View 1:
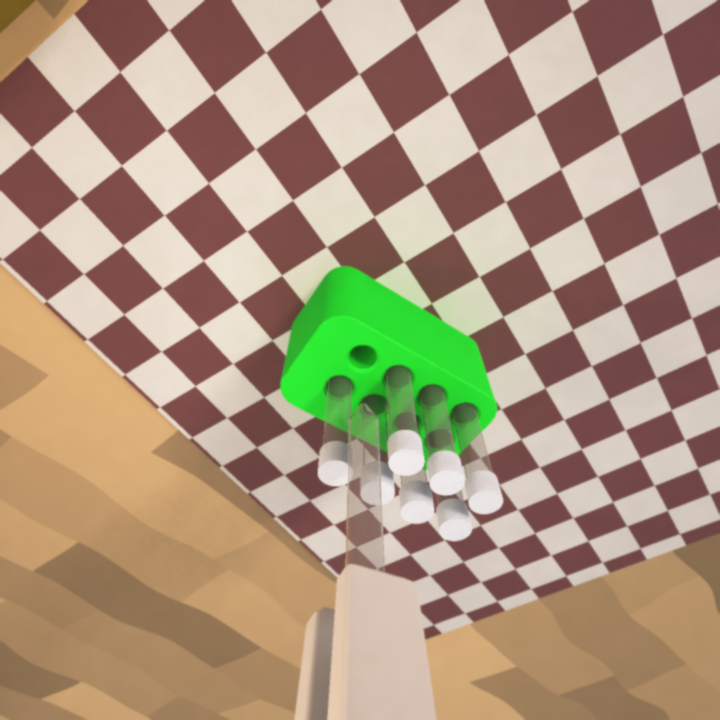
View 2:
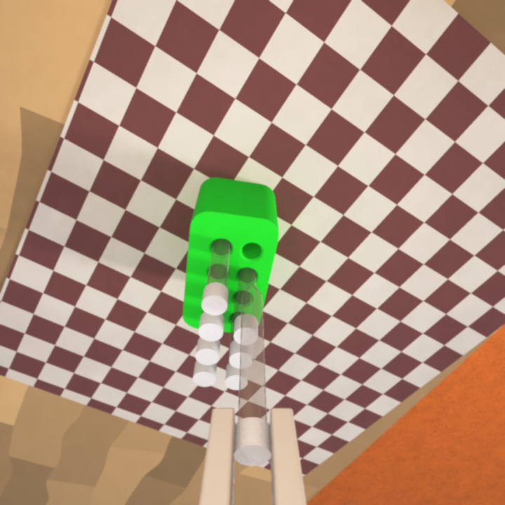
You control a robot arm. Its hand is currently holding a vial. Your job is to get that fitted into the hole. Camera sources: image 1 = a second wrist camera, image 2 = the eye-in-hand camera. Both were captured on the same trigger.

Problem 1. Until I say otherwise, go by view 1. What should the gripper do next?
It's lined up and straight, so slide it straight in.
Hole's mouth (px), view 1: [362, 358]
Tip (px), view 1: [363, 406]
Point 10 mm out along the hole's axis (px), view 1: [362, 374]
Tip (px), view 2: [252, 285]
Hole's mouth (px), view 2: [251, 252]
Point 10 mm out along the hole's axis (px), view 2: [251, 263]
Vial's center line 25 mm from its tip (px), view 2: [252, 323]
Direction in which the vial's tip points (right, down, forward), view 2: [0.00, -0.55, 0.84]
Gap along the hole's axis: 28.0 mm
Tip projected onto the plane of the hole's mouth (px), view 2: [252, 252]
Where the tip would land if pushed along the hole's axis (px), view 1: [363, 358]
